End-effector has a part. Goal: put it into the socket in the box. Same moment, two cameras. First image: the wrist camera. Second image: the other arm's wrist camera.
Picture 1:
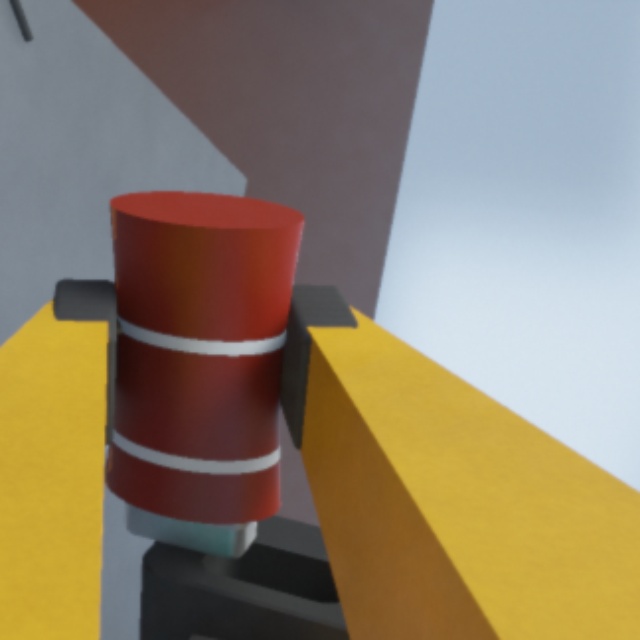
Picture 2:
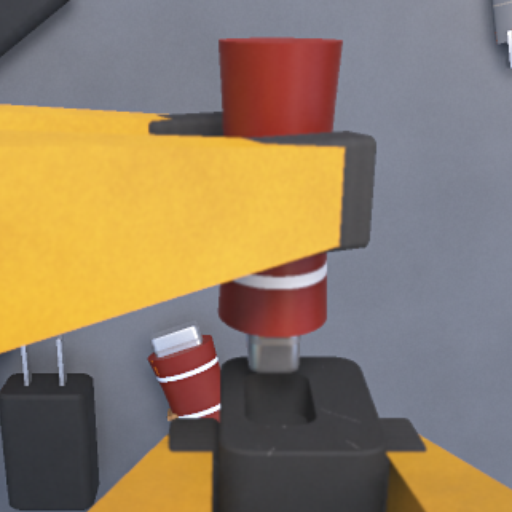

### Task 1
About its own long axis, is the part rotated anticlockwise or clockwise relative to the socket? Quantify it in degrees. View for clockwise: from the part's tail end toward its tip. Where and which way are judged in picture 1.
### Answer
anticlockwise, 1°
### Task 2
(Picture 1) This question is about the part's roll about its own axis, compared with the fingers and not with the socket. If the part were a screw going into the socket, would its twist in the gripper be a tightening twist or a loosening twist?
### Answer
It would be a tightening twist of 25 degrees.
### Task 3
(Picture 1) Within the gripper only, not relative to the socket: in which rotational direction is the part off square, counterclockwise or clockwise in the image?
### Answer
Clockwise
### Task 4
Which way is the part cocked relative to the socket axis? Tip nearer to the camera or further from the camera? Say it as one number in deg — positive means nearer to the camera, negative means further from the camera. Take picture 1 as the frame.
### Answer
0
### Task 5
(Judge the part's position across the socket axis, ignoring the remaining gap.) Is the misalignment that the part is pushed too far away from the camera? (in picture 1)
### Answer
Yes
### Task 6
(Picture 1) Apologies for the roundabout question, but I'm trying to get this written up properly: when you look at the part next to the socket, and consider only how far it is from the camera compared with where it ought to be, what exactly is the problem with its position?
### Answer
It's too far from the camera
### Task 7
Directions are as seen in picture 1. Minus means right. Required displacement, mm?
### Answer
-12.6 mm
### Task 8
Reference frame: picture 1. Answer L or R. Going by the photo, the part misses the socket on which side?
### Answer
L
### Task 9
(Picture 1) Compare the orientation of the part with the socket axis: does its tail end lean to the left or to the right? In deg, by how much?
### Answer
0°
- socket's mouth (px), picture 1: (279, 569)
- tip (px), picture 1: (188, 534)
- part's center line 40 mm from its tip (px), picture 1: (202, 256)
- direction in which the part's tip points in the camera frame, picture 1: [-0.02, 0.93, 0.36]
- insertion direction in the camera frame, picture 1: [-0.02, 0.93, 0.37]
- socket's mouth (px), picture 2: (278, 397)
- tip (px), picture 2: (270, 353)
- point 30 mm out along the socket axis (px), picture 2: (284, 192)
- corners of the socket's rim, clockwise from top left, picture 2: (243, 372), (307, 372), (318, 425), (245, 425)
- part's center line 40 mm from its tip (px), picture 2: (278, 87)
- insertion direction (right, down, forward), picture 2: [0.00, 0.89, 0.45]
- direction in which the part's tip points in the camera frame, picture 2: [0.00, 0.90, 0.45]
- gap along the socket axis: 2.1 mm
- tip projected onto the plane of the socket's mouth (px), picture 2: (270, 366)
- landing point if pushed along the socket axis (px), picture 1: (188, 547)
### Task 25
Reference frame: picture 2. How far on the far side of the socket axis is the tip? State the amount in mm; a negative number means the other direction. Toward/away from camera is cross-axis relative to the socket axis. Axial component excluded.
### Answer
+13.0
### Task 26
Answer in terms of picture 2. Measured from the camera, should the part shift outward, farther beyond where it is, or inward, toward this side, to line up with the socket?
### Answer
Inward
